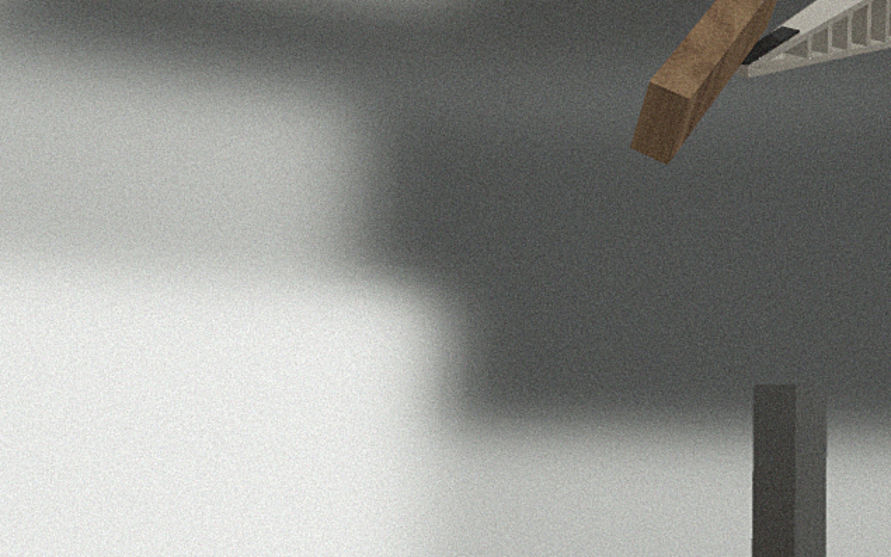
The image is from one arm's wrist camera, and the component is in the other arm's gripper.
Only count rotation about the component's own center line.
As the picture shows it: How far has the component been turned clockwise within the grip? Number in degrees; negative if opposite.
22
